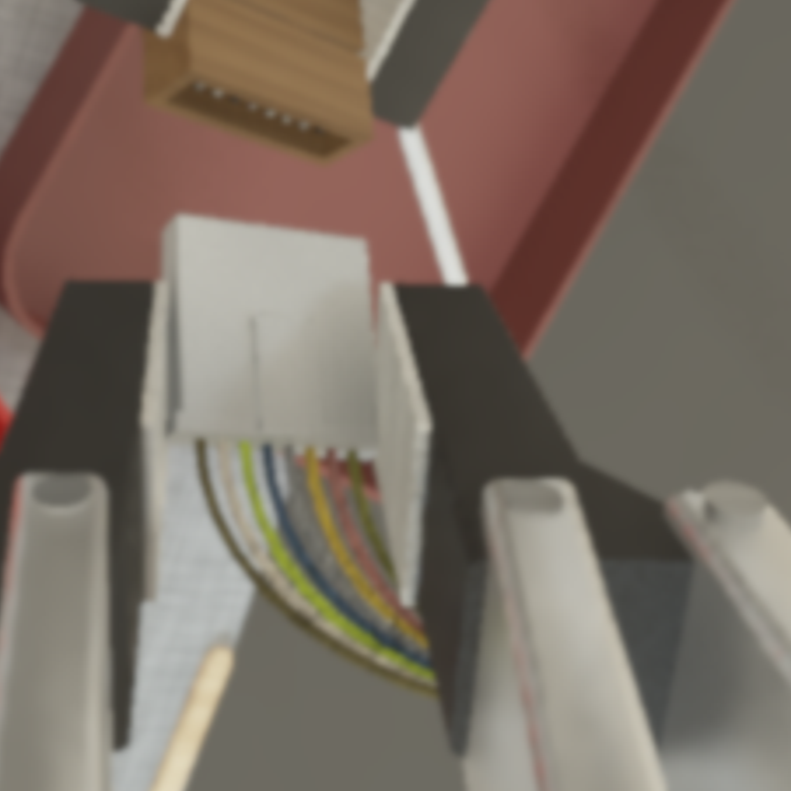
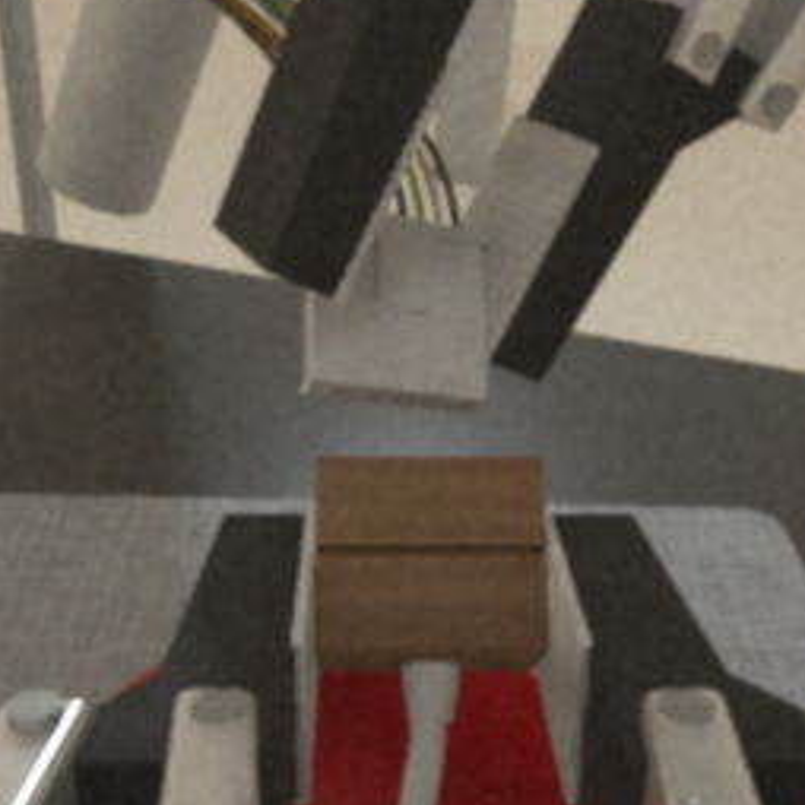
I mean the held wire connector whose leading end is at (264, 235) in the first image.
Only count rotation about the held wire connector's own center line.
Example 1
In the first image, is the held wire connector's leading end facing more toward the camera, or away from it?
Away
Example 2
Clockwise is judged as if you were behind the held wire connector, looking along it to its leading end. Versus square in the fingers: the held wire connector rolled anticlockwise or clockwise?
Clockwise
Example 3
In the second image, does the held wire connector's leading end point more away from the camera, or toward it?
Toward
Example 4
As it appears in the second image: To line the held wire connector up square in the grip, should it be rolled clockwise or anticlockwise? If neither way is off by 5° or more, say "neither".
Clockwise
